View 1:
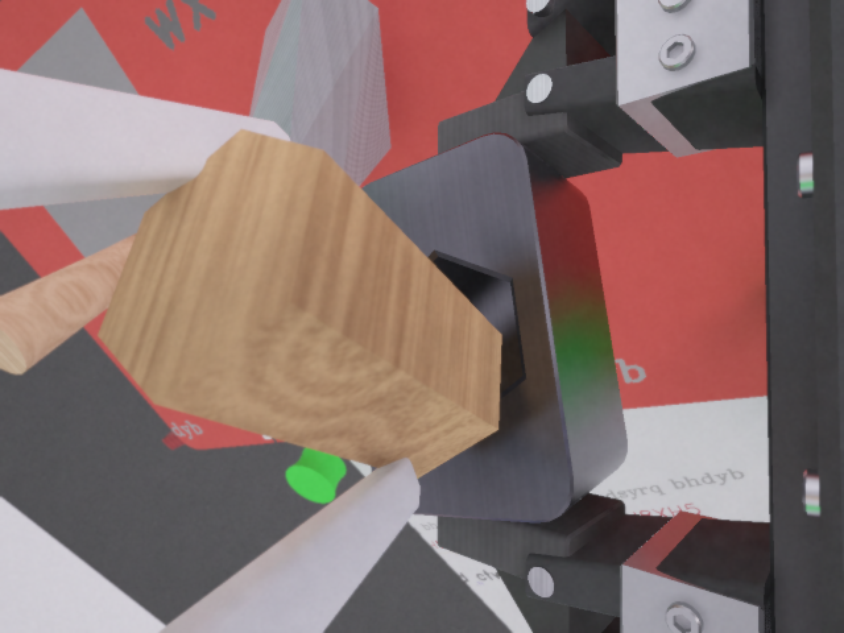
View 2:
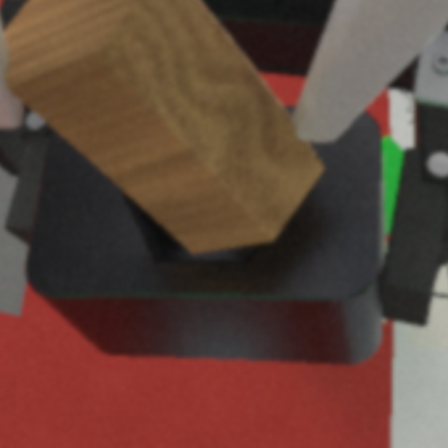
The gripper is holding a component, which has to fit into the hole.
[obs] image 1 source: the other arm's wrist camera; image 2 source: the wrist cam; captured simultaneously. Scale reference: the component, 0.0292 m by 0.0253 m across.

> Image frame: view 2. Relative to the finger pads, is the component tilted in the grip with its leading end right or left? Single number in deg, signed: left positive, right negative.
-36.3
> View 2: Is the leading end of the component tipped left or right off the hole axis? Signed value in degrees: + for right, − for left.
+15.2
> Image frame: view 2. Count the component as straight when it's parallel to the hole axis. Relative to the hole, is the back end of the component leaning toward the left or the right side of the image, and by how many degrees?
Toward the left side, 15.2 degrees
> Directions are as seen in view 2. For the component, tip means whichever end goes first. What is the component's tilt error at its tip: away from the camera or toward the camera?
The tip is off by 14.5° toward the camera.
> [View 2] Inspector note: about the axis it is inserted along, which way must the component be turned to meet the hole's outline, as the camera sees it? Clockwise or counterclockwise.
counterclockwise
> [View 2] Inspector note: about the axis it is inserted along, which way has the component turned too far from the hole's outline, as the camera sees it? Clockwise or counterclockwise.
clockwise
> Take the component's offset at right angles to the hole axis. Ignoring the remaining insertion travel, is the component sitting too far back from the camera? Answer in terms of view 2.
No.
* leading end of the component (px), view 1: (425, 384)
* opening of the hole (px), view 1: (445, 339)
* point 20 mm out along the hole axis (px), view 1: (367, 338)
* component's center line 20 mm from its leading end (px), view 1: (353, 340)
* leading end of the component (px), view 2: (243, 183)
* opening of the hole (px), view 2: (208, 191)
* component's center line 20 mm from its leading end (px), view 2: (176, 108)
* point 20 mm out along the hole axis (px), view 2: (179, 127)
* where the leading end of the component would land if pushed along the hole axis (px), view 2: (248, 198)
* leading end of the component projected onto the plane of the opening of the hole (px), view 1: (442, 382)
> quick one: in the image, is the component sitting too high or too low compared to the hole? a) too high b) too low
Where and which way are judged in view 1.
b
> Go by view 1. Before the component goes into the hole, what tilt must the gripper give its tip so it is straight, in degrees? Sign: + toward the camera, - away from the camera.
+5.6°
